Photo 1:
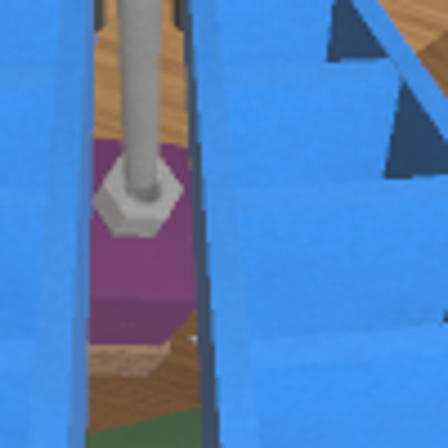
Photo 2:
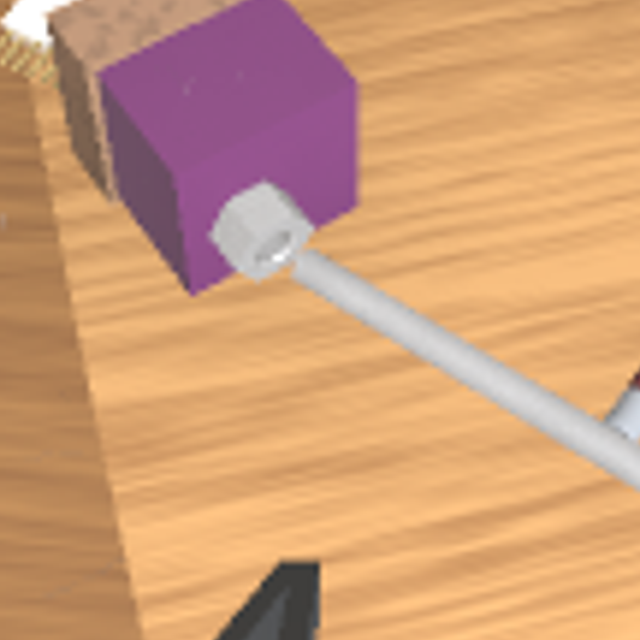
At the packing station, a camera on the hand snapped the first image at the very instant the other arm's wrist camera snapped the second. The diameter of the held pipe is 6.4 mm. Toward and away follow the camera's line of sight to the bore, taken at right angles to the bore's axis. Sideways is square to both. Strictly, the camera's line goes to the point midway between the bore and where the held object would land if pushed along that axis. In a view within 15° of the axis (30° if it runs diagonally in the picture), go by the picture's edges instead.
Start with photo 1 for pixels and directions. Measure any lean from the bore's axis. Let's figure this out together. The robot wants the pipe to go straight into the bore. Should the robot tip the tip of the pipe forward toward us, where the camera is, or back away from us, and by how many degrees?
Forward toward us, 14 degrees.
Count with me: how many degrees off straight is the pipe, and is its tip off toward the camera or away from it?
14 degrees, away from the camera.
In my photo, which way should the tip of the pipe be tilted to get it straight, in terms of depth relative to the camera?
Toward the camera
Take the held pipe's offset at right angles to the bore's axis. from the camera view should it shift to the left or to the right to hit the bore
to the right
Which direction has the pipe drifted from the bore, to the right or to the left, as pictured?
It has drifted to the left.
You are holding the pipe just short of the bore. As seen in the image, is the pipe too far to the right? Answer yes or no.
No
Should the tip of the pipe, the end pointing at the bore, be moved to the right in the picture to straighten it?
No
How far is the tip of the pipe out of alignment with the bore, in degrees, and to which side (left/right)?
12 degrees, right
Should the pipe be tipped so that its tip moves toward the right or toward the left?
Its tip should move toward the left.
